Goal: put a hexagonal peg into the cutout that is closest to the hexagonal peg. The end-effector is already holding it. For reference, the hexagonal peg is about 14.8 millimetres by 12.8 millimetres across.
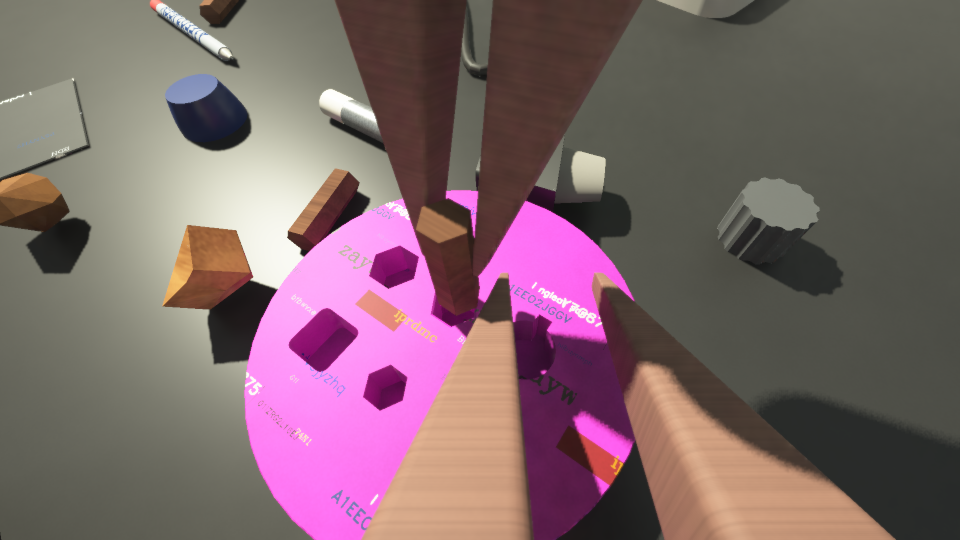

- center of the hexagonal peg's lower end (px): (459, 295)
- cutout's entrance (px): (454, 304)
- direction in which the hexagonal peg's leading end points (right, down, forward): [0.05, 0.54, 0.84]
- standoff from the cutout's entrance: 5.8 mm
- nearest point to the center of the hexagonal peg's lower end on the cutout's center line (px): (452, 296)
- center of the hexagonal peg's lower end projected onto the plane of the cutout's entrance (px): (461, 304)
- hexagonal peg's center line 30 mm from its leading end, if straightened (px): (448, 241)
